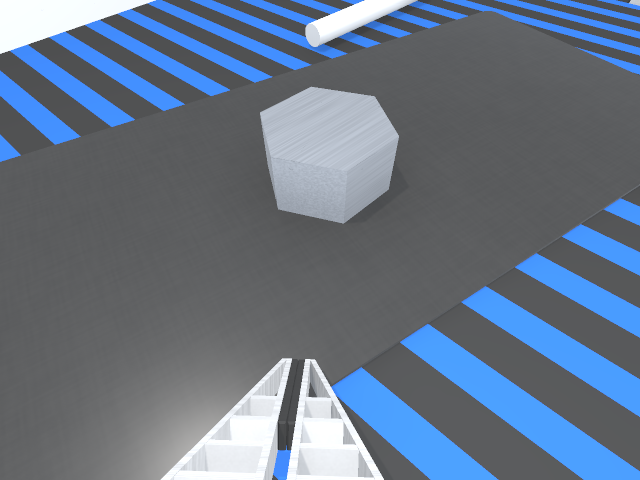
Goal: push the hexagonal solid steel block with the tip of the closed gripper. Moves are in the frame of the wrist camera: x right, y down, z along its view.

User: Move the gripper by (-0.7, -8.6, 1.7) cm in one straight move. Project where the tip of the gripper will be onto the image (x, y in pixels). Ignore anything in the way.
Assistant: (283, 144)

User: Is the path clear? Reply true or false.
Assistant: true
